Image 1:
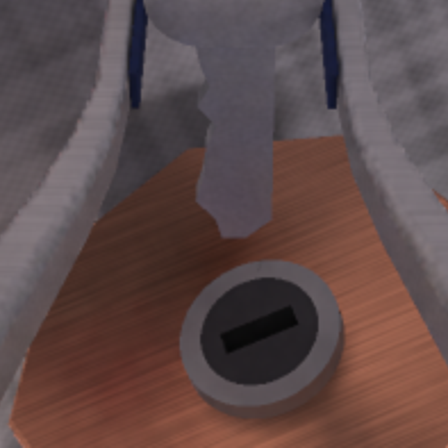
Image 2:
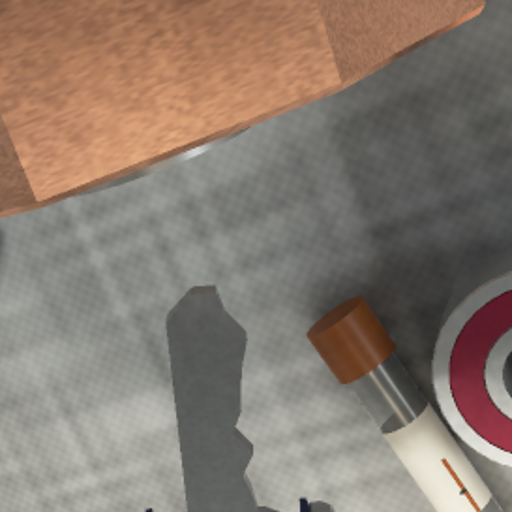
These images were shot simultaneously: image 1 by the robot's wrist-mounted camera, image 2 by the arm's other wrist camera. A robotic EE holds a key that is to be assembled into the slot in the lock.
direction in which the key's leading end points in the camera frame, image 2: [-0.10, -0.88, -0.46]
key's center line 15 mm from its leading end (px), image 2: (215, 413)
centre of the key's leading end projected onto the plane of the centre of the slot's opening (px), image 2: (154, 156)
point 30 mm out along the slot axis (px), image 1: (192, 167)
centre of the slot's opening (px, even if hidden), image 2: (159, 158)
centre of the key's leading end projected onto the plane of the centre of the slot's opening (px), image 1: (264, 306)

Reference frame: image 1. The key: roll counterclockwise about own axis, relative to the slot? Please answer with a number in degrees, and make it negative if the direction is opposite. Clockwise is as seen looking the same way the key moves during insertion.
-15

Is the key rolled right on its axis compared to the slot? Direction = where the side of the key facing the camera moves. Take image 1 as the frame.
no
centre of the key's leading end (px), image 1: (233, 230)
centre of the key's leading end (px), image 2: (203, 289)

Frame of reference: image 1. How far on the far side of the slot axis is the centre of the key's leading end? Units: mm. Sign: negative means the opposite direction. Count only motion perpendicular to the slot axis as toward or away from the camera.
2.7
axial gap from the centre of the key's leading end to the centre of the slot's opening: 15.0 mm
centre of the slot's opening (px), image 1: (259, 329)

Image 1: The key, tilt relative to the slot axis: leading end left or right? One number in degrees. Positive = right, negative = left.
-15

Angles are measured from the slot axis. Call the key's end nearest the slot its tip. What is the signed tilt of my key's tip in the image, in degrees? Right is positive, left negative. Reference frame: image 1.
-15°
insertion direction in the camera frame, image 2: [-0.35, -0.87, -0.36]
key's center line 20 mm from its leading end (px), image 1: (233, 100)

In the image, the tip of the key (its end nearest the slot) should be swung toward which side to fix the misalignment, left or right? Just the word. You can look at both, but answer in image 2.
left

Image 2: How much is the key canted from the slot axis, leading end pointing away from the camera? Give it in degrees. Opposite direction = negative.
-6
